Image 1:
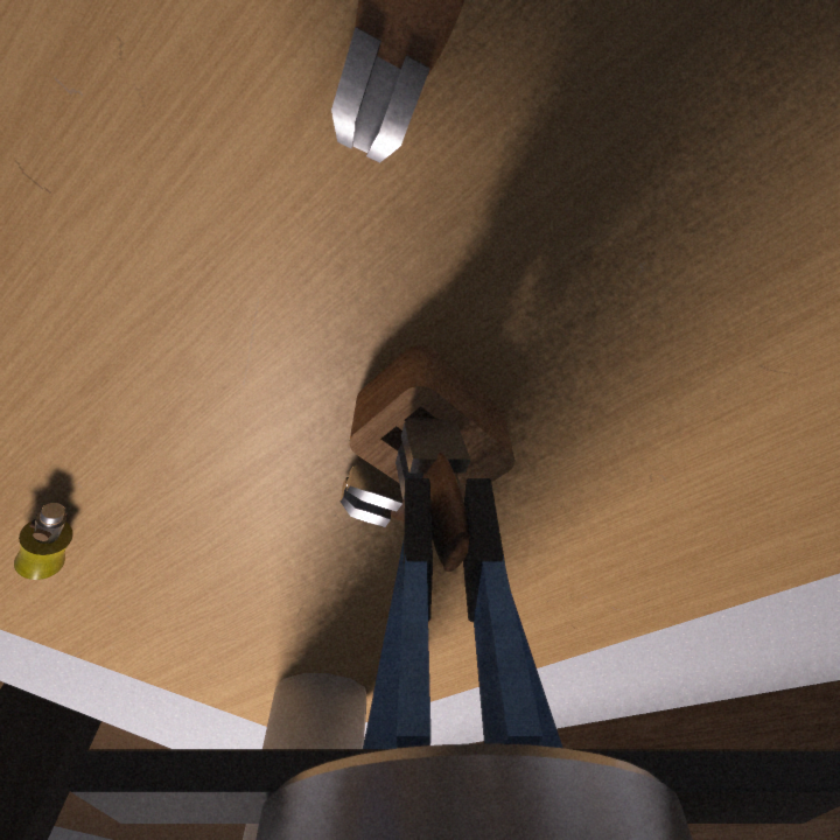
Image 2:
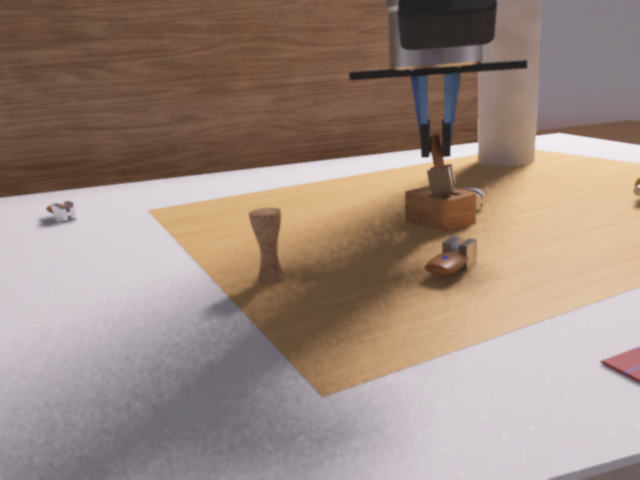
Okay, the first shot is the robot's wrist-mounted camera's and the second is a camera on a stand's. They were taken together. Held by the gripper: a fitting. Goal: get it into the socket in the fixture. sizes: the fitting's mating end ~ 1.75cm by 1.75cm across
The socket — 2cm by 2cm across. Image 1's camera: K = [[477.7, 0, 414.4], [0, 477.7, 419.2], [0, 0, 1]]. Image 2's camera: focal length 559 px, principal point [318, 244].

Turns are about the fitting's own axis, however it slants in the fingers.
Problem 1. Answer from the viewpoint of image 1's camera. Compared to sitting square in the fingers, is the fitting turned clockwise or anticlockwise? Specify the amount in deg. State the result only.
11° clockwise
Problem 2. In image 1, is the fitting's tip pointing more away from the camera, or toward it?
away
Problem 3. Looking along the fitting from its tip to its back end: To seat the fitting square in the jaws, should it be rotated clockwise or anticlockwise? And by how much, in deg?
11° clockwise
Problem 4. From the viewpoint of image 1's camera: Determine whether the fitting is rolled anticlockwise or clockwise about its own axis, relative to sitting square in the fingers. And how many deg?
11° clockwise
